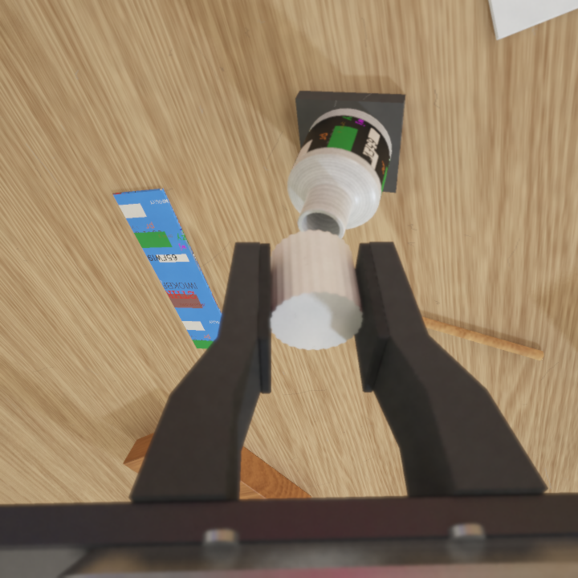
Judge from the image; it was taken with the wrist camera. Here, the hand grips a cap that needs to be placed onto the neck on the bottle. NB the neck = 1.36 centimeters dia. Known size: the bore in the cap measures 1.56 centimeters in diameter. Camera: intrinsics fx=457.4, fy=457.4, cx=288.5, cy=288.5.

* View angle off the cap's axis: 44.1°
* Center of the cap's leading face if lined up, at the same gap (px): [306, 266]
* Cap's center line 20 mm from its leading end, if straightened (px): [289, 324]
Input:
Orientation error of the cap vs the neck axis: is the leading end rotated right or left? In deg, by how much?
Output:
Left, 16.4°
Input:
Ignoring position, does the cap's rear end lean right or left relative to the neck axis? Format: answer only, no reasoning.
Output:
Right
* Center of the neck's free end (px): [320, 227]
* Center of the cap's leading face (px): [311, 261]
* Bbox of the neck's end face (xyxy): [297, 209, 344, 245]
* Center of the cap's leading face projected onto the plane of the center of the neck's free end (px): [324, 222]
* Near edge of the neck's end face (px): [326, 210]
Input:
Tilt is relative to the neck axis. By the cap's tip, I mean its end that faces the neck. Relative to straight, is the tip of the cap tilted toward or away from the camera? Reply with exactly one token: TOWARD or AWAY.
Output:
AWAY
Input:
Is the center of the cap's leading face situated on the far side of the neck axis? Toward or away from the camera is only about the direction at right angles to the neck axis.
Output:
No
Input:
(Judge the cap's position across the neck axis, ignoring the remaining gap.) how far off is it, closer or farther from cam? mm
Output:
closer, 2.5 mm
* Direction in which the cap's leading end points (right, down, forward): [-0.03, -0.73, 0.68]
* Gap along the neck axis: 15.0 mm
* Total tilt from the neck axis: 18.3°
